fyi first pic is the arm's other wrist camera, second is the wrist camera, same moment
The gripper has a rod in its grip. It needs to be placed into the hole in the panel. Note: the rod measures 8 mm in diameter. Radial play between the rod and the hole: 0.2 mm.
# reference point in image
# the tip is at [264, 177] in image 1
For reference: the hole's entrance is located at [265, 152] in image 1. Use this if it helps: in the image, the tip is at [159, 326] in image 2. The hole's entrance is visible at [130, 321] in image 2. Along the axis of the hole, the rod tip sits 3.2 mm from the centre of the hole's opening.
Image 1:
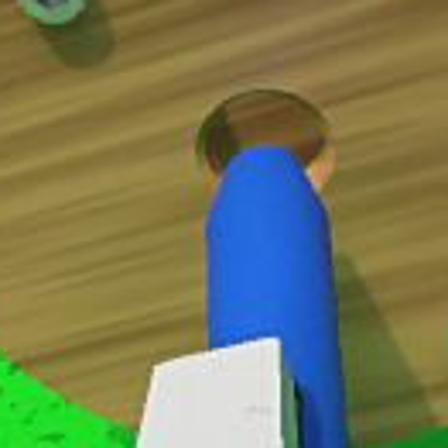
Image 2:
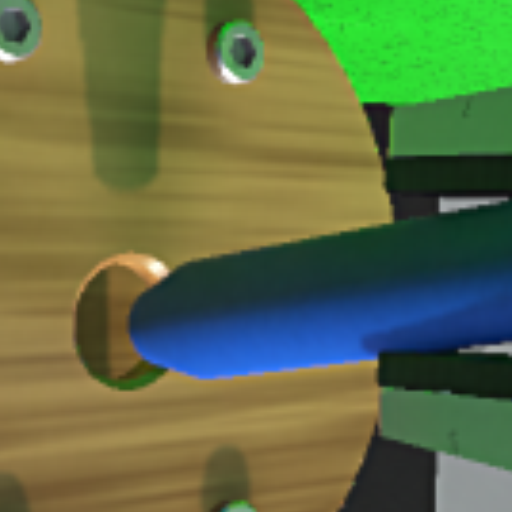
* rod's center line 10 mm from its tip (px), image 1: [270, 285]
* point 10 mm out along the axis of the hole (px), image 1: [264, 239]
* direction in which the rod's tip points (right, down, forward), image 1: [-0.05, -0.79, 0.62]
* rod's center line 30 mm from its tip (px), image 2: [491, 275]
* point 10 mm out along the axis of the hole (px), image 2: [225, 329]
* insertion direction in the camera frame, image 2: [-0.77, -0.04, 0.63]
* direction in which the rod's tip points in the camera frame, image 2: [-0.77, 0.11, 0.63]
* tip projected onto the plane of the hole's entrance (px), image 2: [130, 323]
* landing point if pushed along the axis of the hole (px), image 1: [265, 150]
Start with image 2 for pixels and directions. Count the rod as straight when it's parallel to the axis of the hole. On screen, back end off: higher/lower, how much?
Higher, 8°
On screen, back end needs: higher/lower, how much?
Lower, 8°
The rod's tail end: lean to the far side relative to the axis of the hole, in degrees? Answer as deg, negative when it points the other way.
-1
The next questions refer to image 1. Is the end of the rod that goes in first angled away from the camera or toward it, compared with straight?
toward
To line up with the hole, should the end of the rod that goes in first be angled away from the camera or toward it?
away
